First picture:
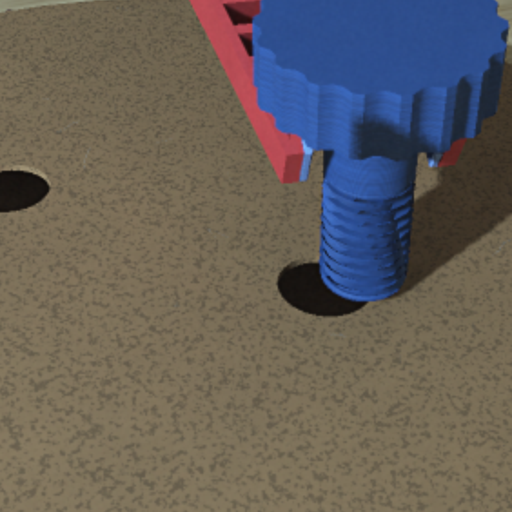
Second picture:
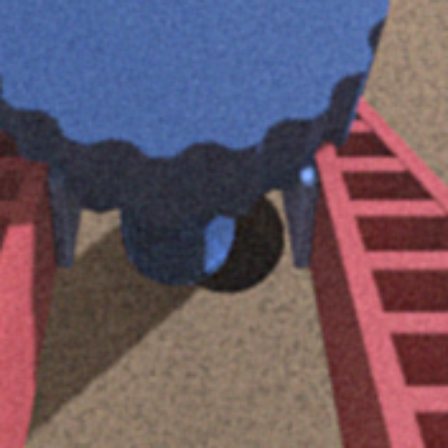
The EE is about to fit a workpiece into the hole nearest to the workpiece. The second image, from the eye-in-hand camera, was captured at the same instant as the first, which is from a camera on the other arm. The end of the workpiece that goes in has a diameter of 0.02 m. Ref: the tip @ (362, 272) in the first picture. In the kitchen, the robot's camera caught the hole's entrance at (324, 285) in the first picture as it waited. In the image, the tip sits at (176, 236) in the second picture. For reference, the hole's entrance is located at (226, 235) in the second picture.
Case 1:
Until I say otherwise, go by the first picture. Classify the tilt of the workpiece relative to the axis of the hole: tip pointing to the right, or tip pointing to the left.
right
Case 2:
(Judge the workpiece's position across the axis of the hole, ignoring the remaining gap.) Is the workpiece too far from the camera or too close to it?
Too far from the camera, by 3.3 mm.
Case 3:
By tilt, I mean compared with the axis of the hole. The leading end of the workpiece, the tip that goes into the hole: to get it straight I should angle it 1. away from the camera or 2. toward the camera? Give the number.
2
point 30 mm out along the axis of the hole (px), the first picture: (335, 174)
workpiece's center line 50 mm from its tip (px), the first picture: (374, 93)
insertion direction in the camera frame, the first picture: [-0.01, 0.85, 0.53]
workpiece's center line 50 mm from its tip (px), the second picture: (174, 64)
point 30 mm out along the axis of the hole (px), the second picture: (221, 165)
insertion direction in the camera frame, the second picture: [0.07, 0.51, 0.86]
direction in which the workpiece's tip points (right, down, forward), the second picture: [0.00, 0.59, 0.81]
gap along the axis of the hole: 2.4 mm
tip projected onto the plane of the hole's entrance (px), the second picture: (177, 240)
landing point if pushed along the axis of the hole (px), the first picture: (361, 280)
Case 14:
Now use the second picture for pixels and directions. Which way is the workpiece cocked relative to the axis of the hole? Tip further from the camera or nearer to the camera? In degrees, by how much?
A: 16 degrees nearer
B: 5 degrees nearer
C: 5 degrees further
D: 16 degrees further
B
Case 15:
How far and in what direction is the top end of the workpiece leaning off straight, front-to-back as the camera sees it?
5° away from the camera
